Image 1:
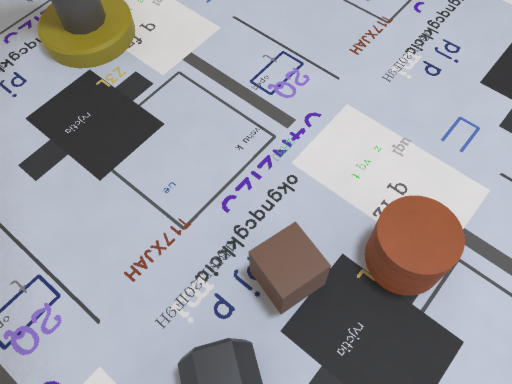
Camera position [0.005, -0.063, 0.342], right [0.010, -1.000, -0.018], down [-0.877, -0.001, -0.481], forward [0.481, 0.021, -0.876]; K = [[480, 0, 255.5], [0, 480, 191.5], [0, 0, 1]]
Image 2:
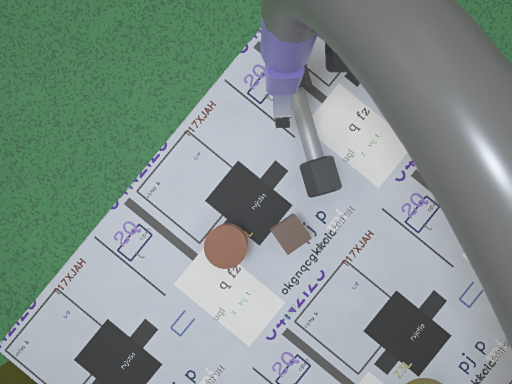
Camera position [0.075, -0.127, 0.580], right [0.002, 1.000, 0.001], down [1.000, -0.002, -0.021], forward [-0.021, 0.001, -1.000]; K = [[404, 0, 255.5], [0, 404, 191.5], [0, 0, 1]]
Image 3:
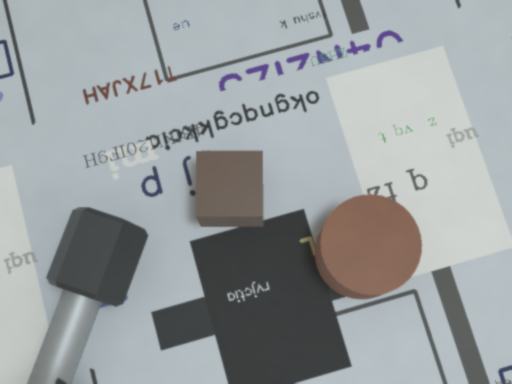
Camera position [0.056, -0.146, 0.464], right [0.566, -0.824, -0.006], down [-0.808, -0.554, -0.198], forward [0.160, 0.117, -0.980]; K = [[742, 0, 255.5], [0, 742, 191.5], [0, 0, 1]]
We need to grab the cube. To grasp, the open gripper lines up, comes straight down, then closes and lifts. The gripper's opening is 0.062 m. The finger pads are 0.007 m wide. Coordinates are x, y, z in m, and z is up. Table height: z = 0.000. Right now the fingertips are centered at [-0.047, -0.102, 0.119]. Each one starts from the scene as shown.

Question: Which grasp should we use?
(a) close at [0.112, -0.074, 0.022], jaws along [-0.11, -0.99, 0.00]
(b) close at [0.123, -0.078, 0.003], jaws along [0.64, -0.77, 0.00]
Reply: (b)

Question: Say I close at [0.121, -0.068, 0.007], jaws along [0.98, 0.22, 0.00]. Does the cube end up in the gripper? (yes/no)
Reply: yes

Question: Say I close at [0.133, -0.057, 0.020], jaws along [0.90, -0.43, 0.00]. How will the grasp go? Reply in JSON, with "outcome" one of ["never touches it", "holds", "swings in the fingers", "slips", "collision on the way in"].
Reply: {"outcome": "slips"}

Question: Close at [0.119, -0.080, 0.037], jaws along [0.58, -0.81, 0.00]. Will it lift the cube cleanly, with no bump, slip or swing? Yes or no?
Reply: Yes

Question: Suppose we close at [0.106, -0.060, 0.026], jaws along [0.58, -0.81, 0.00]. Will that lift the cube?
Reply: No

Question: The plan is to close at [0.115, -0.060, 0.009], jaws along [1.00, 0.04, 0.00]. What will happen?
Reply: It slips out as the fingers close.

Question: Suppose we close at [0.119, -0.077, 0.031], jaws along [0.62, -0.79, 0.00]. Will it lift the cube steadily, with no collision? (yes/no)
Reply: yes

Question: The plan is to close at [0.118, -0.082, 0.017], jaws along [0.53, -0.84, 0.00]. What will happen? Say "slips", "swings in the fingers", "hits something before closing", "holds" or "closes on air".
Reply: holds

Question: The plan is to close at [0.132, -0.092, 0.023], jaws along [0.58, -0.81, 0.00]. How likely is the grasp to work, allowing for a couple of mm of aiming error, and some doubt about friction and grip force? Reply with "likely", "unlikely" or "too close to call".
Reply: unlikely

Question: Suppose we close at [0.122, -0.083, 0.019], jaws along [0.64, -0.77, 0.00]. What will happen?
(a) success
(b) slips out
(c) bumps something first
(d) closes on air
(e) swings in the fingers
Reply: a
